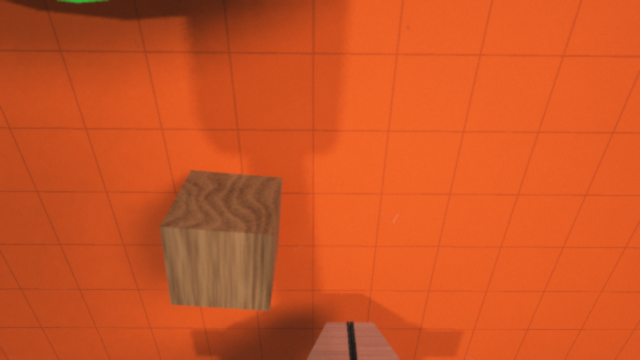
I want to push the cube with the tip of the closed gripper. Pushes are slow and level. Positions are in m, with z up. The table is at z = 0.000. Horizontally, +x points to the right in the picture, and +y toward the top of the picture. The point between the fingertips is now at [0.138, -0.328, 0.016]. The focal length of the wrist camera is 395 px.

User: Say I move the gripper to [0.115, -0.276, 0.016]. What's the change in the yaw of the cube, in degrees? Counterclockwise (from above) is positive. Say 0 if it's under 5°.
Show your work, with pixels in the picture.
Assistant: The push goes from [348, 338] to [253, 193].
In the picture, it goes mostly up.
The center of mass is at [229, 238]. Projected to the push's height, it's at [226, 247].
The push's line passes right of the center of mass.
Pushing up, right of the center of mass, turns it counterclockwise.
Answer: 15
